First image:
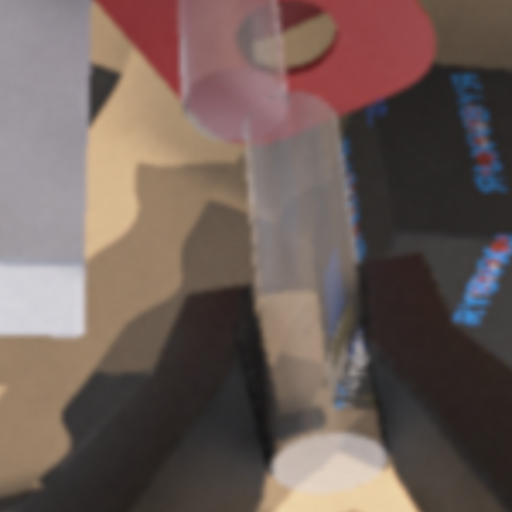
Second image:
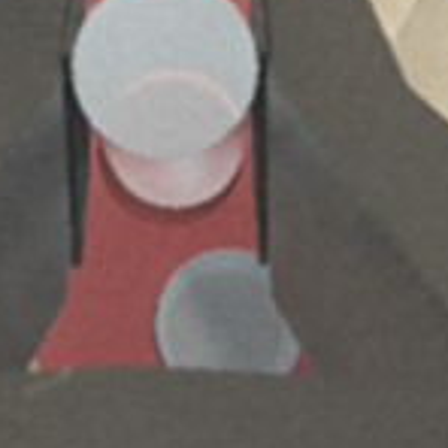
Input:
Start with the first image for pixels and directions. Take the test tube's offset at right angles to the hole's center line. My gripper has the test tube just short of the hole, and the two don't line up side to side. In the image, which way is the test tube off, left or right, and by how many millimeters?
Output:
Left, 0.8 mm
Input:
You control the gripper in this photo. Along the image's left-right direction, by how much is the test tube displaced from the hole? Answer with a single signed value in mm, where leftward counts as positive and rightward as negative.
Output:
+0.8 mm
